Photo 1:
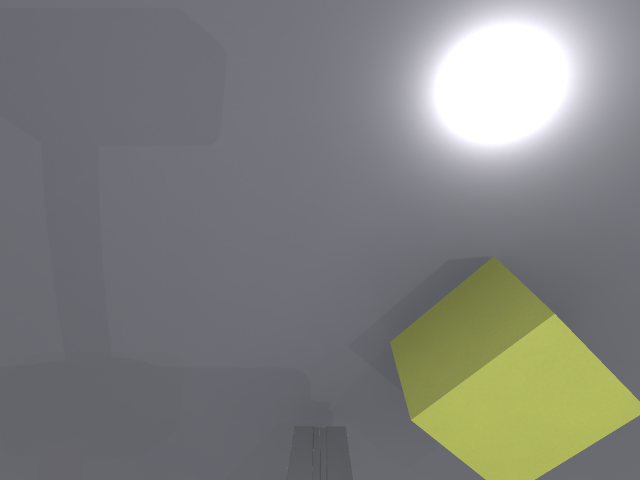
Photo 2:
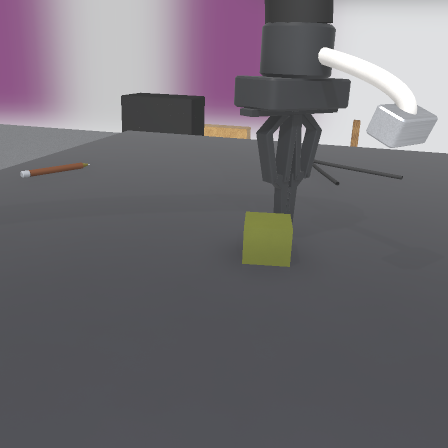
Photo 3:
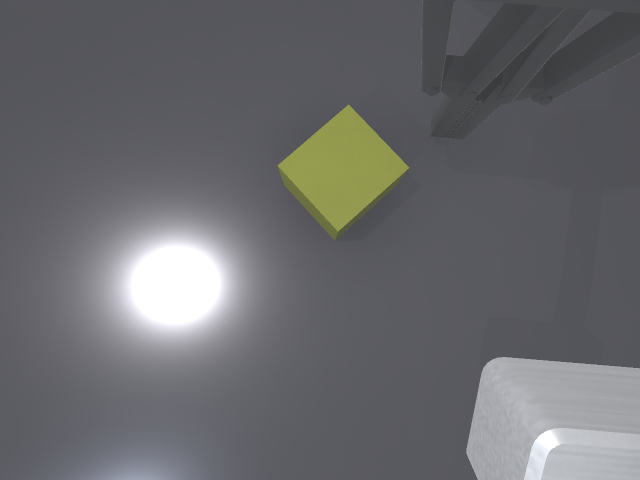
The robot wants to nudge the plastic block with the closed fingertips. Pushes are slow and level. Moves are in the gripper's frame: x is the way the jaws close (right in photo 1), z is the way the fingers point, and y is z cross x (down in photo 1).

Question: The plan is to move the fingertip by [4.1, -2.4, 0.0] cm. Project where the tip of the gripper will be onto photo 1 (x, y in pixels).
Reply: [449, 382]

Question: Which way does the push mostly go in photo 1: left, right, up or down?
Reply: right

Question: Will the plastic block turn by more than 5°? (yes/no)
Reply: no
